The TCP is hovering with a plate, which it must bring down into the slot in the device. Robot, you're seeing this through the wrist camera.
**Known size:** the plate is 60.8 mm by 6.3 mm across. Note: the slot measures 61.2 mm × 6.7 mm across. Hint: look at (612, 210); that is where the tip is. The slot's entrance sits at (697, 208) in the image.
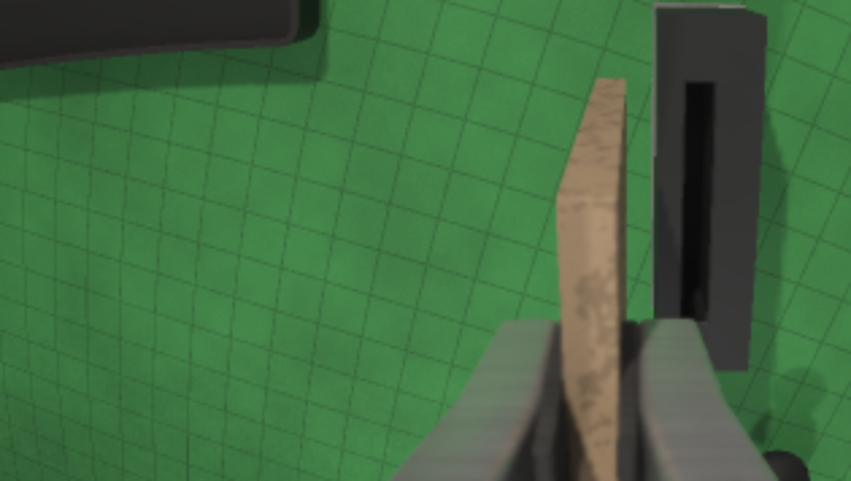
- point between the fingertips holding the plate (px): (599, 392)
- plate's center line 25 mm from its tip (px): (609, 247)
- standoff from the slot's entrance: 11 mm
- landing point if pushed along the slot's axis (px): (614, 197)
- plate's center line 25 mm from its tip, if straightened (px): (609, 247)

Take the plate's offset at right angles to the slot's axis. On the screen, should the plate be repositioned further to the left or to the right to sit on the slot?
It should be repositioned further to the right.

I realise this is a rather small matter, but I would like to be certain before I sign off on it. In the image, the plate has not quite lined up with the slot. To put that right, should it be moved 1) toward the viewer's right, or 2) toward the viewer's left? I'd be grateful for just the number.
1

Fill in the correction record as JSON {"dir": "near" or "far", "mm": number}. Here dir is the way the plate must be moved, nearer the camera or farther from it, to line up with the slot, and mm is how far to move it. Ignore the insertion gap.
{"dir": "far", "mm": 4}

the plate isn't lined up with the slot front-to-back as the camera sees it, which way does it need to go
back, away from the camera
